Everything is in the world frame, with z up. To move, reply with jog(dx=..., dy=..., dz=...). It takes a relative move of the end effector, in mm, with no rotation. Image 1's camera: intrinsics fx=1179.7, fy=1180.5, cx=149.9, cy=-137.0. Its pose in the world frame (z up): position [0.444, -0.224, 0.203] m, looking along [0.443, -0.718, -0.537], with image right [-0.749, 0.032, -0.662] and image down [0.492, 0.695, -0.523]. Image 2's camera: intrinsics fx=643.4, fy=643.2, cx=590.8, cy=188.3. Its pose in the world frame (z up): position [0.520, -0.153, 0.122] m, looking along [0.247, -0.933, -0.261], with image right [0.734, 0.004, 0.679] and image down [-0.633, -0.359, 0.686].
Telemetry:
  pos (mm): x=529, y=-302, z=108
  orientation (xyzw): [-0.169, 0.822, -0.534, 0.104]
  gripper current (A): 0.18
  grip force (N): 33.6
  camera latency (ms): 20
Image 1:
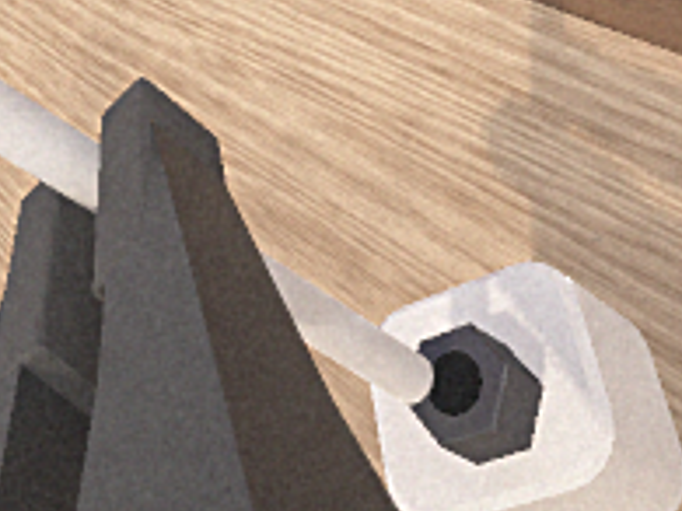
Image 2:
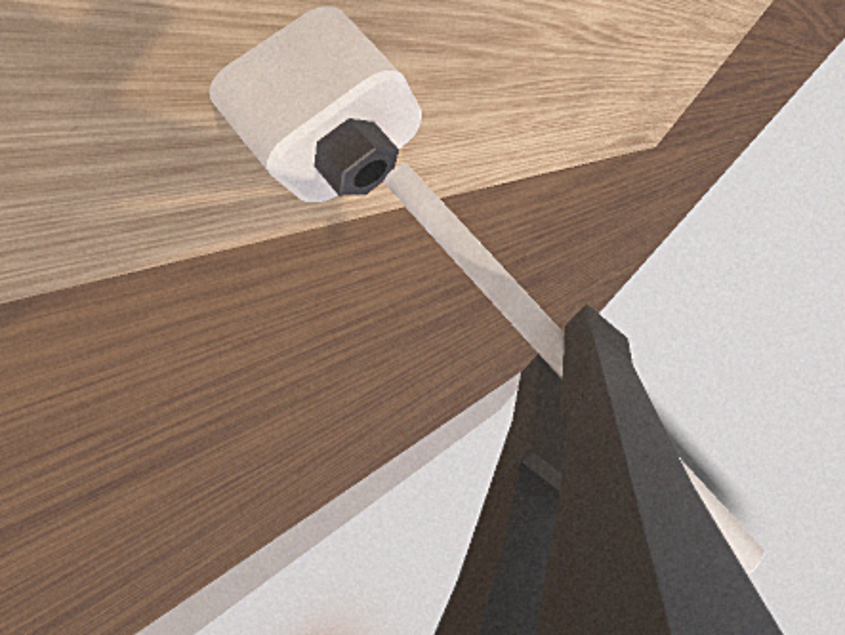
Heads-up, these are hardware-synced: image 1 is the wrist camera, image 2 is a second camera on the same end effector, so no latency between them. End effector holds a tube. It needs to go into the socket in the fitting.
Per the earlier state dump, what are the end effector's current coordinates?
x=529, y=-302, z=108

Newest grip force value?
33.6 N

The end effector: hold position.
jog(dx=0, dy=0, dz=0)

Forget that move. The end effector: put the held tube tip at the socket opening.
jog(dx=-4, dy=1, dz=-4)
